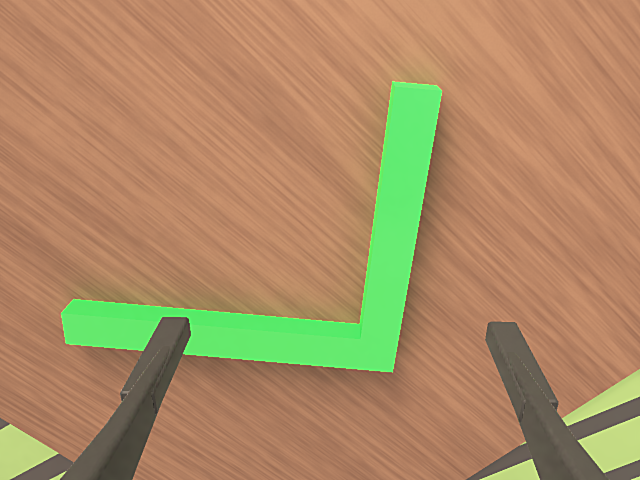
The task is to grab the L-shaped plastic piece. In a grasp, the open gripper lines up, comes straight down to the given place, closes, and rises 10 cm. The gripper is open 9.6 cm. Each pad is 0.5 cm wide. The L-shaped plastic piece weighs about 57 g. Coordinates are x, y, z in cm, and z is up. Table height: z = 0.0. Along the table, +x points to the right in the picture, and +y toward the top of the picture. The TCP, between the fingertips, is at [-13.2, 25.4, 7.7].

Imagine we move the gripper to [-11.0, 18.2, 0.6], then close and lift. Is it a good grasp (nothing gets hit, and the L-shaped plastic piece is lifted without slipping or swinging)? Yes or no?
No
